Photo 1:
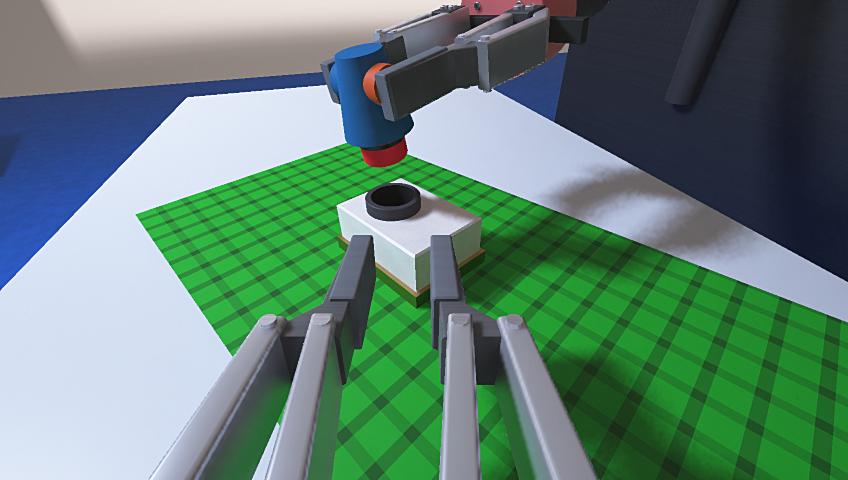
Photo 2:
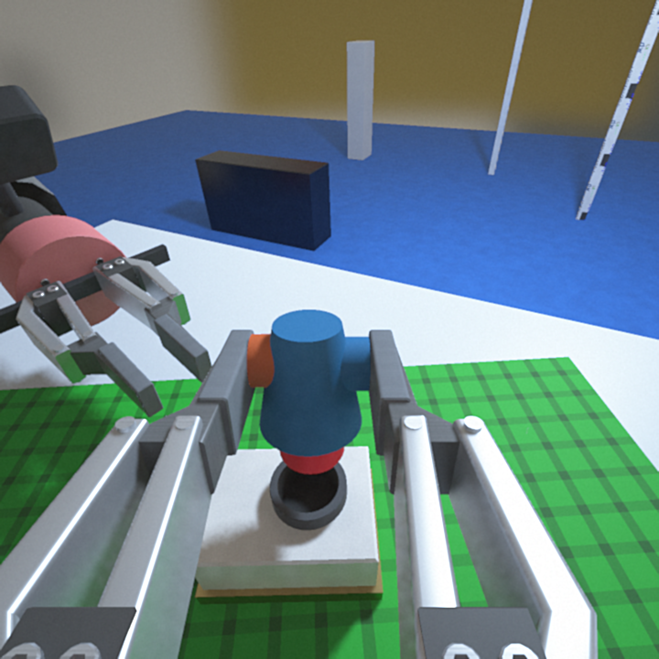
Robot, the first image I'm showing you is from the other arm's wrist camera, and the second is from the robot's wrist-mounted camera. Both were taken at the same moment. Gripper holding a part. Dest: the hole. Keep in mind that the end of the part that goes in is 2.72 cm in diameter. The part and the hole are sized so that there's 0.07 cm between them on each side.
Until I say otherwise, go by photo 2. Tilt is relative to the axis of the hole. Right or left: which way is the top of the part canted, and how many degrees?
Right, 3 degrees
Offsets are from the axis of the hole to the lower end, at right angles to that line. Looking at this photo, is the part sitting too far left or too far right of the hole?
It's sitting too far right.
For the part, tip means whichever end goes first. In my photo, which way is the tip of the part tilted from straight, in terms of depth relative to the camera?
Toward the camera
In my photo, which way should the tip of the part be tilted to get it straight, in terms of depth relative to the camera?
Away from the camera
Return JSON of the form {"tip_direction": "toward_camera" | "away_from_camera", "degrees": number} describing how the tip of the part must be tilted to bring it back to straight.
{"tip_direction": "away_from_camera", "degrees": 10}
